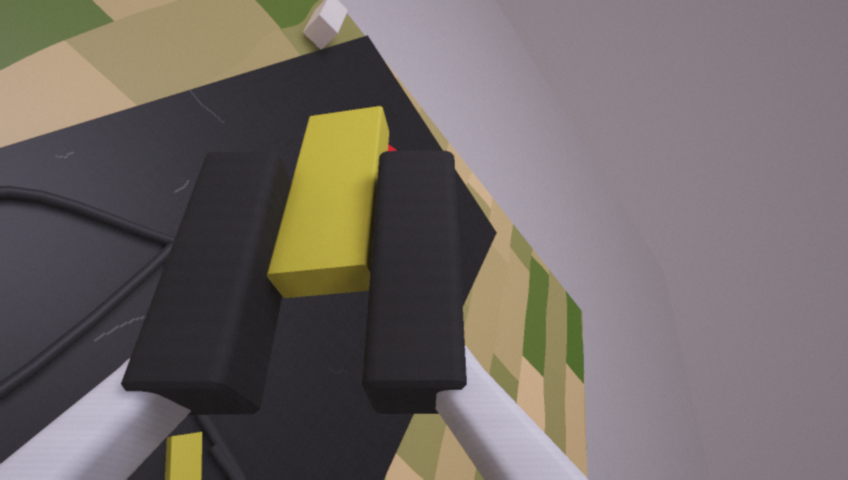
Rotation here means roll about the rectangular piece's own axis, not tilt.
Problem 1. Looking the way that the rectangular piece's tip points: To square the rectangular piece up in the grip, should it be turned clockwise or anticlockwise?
clockwise
